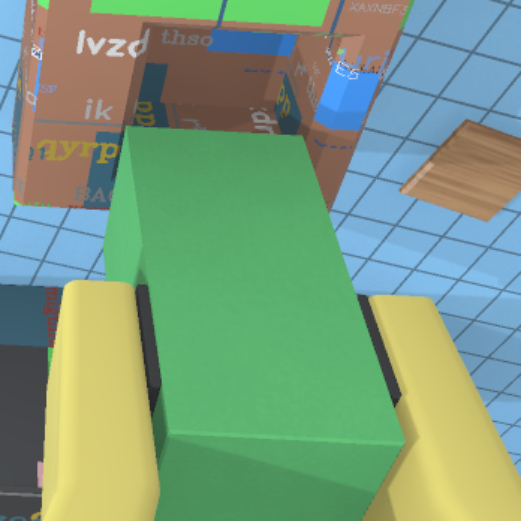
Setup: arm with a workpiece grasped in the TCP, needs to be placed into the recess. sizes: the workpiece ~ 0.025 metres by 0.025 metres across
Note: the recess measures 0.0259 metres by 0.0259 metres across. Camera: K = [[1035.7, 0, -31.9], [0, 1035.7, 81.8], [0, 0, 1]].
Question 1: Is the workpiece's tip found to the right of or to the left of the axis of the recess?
Left
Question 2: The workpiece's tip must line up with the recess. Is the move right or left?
Right
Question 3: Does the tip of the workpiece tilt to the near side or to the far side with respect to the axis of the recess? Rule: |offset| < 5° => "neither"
neither
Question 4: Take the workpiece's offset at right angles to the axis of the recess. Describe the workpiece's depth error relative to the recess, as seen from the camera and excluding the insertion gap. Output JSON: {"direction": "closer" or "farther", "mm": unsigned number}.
{"direction": "farther", "mm": 12.1}
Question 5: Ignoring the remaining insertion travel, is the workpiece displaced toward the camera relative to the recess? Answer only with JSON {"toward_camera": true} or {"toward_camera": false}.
{"toward_camera": false}
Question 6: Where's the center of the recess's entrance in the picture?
(230, 113)
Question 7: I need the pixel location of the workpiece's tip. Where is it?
(197, 192)
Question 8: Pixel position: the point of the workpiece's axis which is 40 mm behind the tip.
(246, 430)
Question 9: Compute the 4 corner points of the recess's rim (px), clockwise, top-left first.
(155, 34), (346, 46), (296, 183), (125, 173)
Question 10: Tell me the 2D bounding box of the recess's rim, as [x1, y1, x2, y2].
[125, 34, 346, 183]
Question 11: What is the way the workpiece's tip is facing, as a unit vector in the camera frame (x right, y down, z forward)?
[0.03, -0.63, 0.78]
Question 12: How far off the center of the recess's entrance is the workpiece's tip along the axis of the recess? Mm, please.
2.2 mm
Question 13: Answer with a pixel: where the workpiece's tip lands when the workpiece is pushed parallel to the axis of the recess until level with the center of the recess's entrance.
(195, 181)
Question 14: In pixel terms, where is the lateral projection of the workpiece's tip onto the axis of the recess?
(232, 123)
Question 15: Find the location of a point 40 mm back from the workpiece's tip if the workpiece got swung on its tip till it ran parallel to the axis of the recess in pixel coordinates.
(247, 431)
